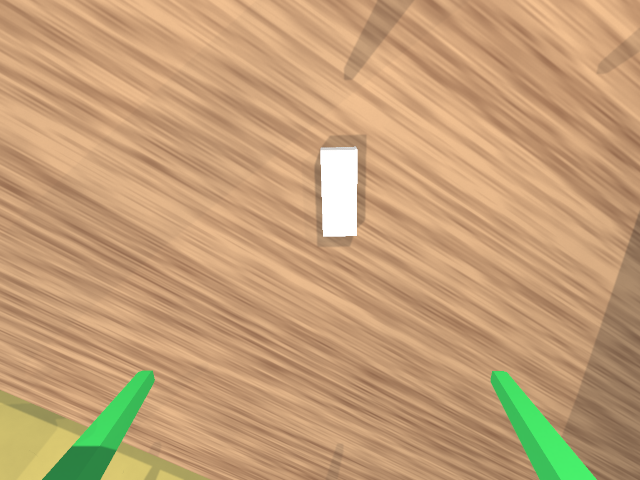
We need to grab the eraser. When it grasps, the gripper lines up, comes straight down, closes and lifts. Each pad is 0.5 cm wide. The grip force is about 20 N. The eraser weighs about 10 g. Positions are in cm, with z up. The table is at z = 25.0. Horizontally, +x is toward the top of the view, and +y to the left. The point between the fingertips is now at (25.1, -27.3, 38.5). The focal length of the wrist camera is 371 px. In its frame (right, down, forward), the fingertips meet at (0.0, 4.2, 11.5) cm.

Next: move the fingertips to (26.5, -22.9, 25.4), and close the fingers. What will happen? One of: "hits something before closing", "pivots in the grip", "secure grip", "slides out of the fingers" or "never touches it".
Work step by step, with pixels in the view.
Open fingertips: (173, 208) and (339, 206)
Their height above the table: 0.4 cm
Way in: a finger hits the eraser at (339, 206).
Answer: hits something before closing

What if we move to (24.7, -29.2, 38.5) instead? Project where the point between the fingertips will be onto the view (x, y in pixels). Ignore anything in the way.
(379, 388)

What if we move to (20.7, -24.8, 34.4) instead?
(269, 385)
